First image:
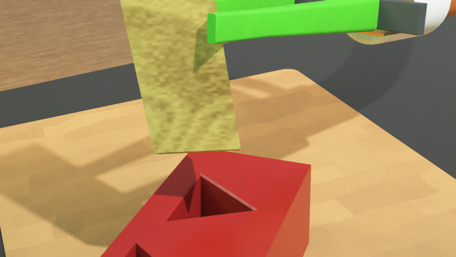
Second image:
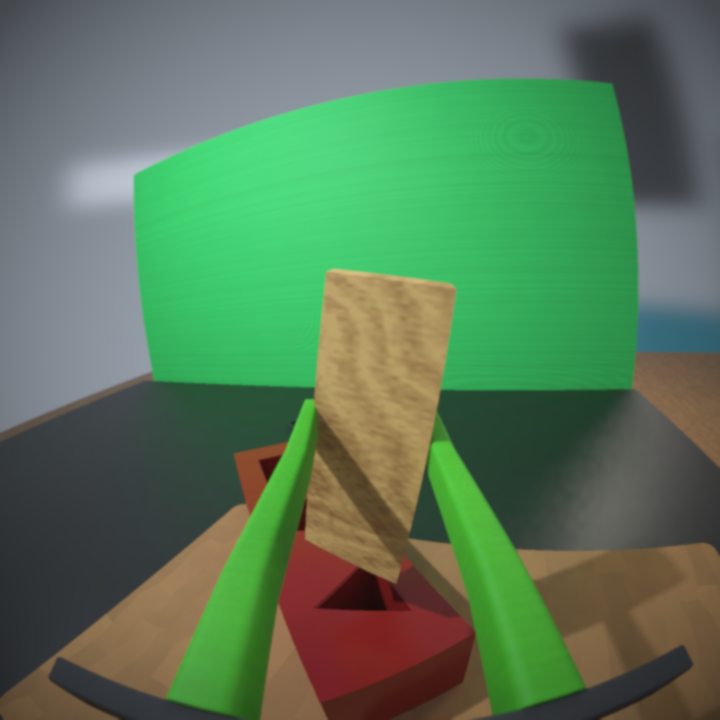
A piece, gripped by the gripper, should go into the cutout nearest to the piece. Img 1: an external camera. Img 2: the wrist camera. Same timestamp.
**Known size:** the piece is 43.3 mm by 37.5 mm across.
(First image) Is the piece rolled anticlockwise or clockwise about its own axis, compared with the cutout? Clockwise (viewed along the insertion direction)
Clockwise
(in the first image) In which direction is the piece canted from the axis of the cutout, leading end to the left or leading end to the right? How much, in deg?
7° right
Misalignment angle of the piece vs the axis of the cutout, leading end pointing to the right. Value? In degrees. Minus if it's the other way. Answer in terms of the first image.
7
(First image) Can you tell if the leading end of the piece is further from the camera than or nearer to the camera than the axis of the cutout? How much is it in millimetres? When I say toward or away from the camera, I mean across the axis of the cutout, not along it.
2.1 mm further
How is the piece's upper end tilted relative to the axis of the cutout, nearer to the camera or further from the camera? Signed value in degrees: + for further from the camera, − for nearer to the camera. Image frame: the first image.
9
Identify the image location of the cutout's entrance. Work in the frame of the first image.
x=206, y=200
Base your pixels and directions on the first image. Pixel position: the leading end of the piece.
x=205, y=143
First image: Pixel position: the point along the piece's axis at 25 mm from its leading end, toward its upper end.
x=195, y=93
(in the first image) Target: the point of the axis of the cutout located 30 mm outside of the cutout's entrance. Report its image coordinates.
x=203, y=148
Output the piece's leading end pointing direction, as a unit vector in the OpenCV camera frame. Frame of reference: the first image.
[0.17, 0.93, 0.33]
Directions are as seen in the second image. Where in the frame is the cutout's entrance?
x=366, y=589
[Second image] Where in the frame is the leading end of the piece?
x=363, y=547
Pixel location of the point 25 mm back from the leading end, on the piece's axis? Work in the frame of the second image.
x=370, y=502
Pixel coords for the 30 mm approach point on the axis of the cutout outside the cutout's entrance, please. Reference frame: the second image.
x=361, y=546
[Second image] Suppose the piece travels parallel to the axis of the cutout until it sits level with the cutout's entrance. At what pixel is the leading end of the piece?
x=368, y=593
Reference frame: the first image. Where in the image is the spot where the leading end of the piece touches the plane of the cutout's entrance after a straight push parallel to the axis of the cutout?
x=208, y=197
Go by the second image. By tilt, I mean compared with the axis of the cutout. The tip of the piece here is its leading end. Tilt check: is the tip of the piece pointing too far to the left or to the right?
left
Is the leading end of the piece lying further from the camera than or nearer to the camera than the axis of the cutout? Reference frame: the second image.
Nearer
